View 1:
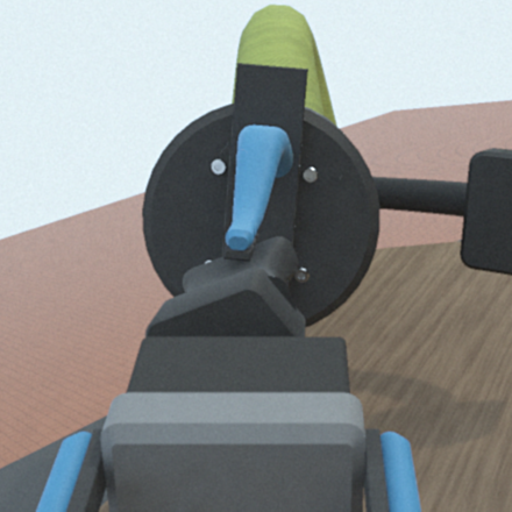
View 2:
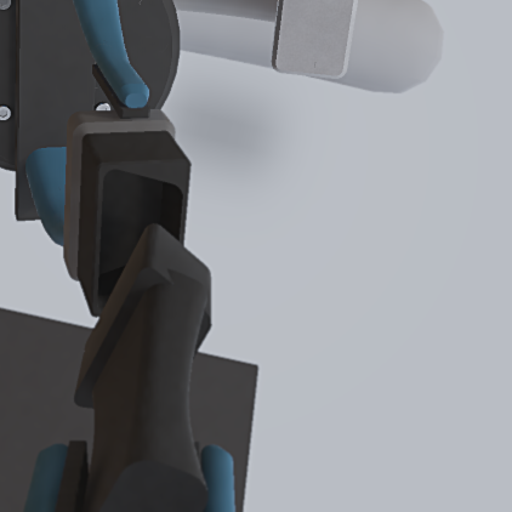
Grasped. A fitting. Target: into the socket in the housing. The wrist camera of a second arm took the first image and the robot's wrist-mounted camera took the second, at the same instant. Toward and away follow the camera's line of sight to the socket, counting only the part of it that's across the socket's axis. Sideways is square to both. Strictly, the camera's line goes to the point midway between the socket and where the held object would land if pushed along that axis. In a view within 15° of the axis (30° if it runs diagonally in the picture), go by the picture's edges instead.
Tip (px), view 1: x=214, y=343
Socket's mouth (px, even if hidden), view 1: x=245, y=381
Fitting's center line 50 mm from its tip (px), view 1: x=238, y=278
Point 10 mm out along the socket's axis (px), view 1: x=248, y=344
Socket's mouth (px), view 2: x=140, y=241
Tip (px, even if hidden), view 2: x=152, y=299
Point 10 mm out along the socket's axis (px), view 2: x=154, y=268
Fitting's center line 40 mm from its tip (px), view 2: x=135, y=457
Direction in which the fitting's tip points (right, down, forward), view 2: [0.02, -0.37, 0.93]
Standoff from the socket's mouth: 10 mm
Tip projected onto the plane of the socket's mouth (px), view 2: x=138, y=269
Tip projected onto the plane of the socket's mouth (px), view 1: x=207, y=381
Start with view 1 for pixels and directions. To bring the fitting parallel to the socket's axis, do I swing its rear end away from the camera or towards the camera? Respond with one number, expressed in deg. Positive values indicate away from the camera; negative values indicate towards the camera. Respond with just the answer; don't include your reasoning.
-18
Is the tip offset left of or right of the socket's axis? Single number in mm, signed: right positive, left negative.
-6
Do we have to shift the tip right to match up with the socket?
Yes
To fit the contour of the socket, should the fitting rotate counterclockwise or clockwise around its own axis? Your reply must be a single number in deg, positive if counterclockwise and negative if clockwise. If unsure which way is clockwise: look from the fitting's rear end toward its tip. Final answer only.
21
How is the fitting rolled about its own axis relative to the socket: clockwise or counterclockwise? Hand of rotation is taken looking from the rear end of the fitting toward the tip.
Clockwise
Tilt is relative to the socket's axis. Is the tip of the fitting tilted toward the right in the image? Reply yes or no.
no
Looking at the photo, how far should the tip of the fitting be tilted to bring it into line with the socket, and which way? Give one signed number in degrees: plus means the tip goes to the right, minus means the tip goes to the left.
3°
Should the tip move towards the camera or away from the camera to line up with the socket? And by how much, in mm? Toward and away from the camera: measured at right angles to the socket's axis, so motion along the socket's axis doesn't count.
Towards, 1 mm
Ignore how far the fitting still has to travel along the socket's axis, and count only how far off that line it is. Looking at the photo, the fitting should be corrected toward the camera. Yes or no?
Yes
